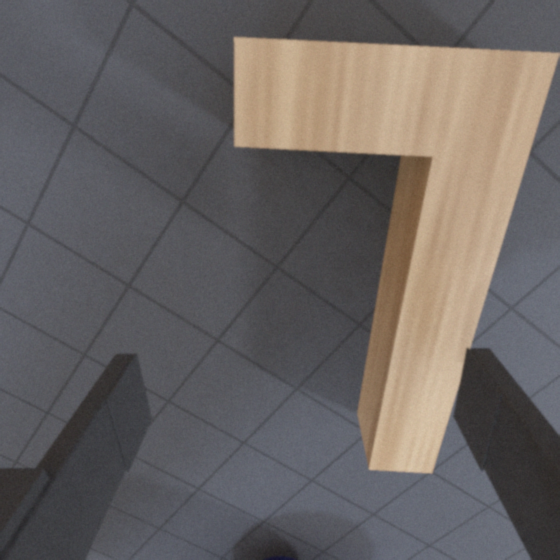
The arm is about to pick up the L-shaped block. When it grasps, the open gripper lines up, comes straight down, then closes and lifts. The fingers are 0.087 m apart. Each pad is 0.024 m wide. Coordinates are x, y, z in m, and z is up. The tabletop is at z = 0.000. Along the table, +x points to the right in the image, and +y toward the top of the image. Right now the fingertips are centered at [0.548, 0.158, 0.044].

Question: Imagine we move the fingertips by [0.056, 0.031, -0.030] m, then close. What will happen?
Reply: It's held firmly, and lifts cleanly.
